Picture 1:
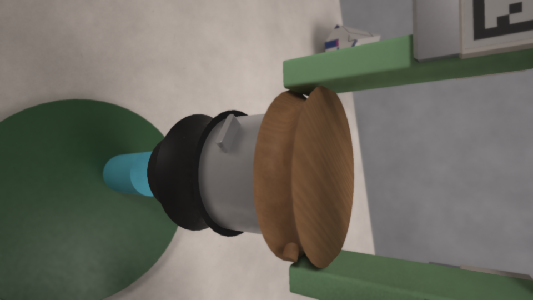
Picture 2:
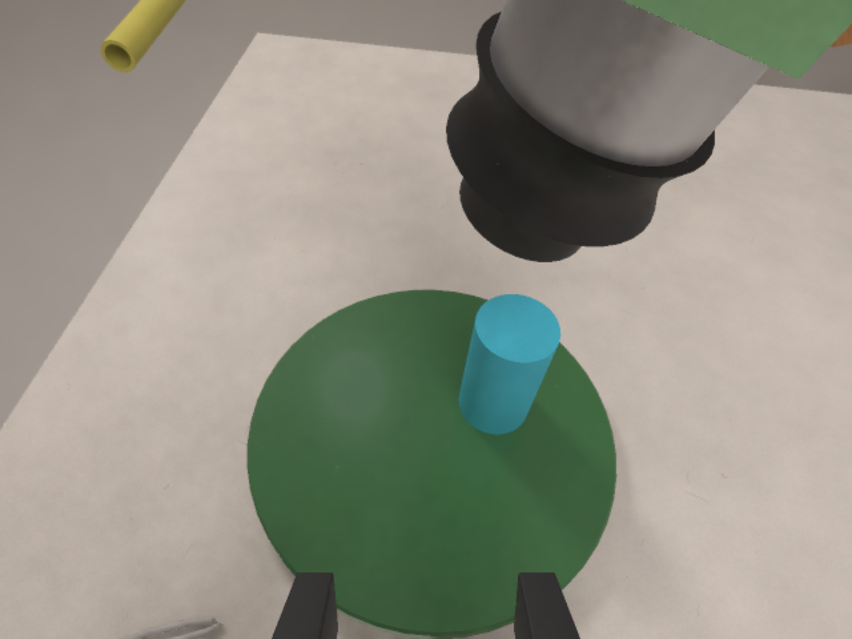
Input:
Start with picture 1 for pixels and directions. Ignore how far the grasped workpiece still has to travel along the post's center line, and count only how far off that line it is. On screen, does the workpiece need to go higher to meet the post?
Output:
No
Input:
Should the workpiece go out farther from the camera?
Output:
Yes
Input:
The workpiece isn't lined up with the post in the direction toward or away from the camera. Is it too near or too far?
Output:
Too near
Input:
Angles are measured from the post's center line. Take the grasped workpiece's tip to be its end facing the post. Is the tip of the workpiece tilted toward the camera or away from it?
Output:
toward
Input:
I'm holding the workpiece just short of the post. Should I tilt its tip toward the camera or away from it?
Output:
Away from the camera.
